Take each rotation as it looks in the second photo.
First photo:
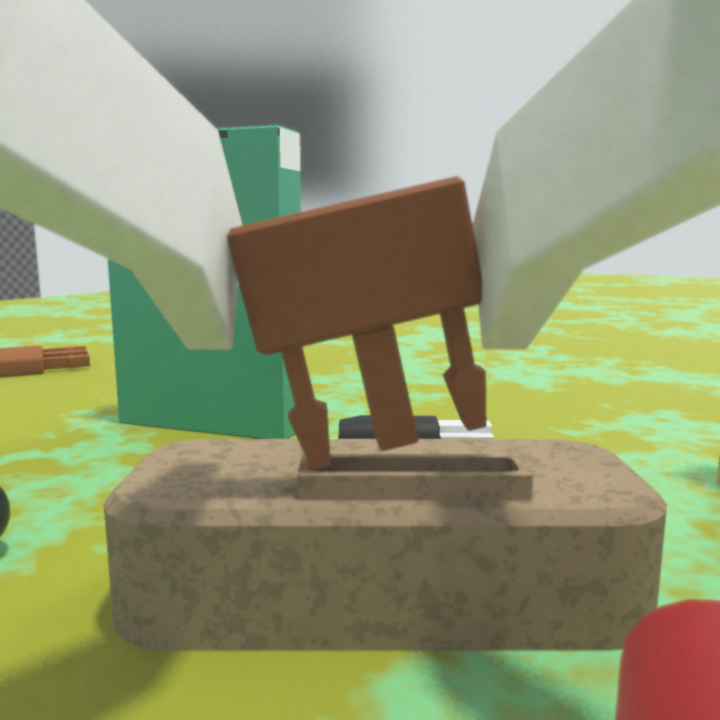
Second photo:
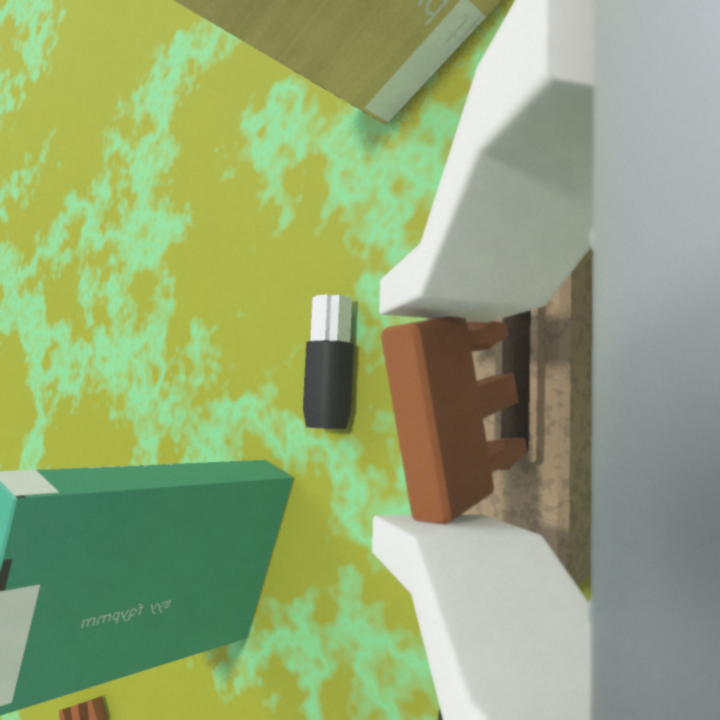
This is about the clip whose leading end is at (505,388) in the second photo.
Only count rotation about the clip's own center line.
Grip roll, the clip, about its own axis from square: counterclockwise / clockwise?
Counterclockwise

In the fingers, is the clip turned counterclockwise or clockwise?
Counterclockwise
